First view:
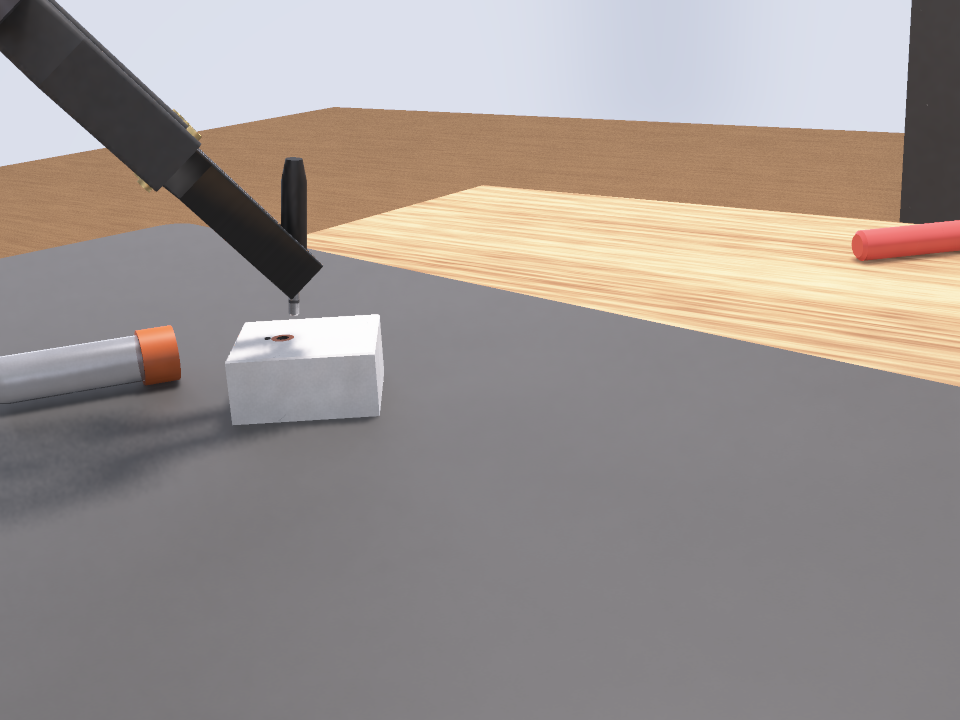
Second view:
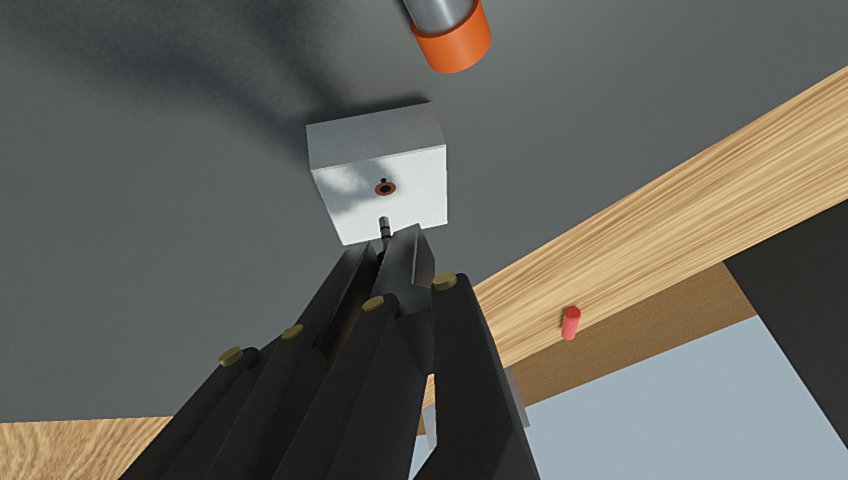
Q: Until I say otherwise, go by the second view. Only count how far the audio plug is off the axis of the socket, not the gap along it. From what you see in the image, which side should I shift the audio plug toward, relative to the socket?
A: The right

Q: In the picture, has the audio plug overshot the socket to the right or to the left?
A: It has overshot to the left.

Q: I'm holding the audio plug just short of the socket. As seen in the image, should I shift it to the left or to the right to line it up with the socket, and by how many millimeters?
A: To the right, 3 mm

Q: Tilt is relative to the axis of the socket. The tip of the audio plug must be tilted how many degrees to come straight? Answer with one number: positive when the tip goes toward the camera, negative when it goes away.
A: -6°

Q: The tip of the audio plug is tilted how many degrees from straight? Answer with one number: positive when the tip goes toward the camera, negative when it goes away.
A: +6°

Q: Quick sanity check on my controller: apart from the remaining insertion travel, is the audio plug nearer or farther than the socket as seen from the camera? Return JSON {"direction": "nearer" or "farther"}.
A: {"direction": "farther"}

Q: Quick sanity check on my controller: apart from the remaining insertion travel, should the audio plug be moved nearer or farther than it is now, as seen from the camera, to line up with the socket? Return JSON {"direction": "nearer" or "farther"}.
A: {"direction": "nearer"}
